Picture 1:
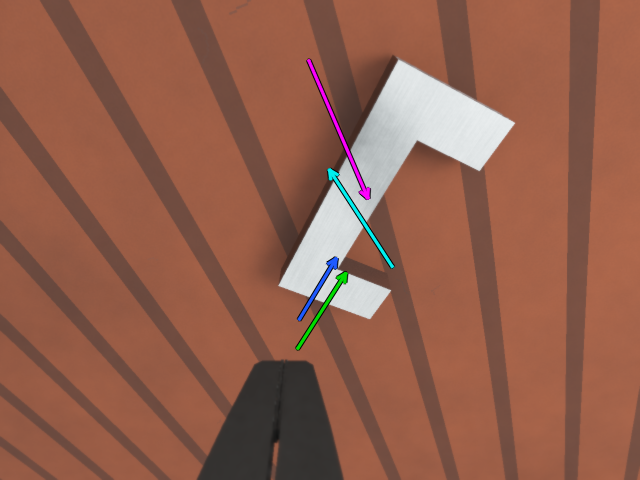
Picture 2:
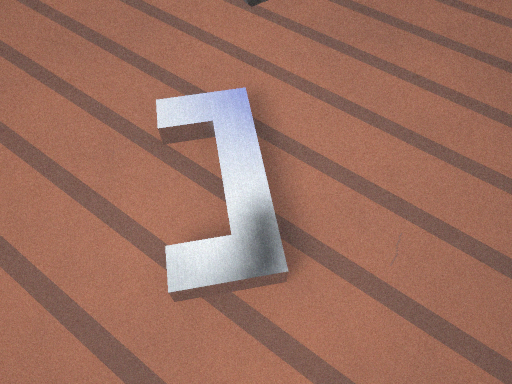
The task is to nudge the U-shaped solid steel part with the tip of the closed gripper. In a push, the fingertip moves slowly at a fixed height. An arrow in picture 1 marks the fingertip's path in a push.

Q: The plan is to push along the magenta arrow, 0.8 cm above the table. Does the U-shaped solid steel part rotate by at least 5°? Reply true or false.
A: true
